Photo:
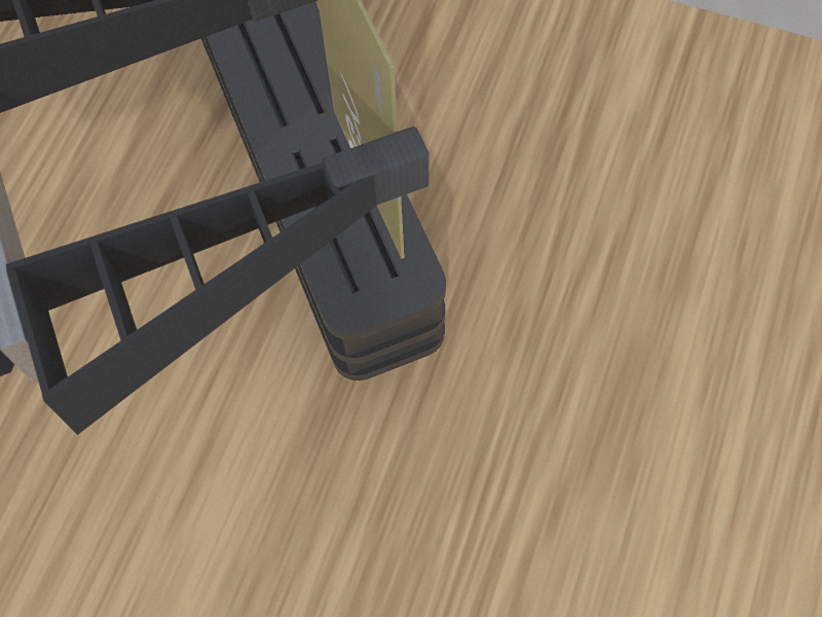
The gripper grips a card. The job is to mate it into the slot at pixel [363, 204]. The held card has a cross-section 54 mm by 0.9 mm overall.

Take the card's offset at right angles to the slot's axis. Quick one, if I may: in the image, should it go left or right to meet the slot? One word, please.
left
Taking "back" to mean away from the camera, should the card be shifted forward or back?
back
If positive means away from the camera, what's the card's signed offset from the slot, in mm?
-9.4 mm
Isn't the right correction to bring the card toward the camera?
No
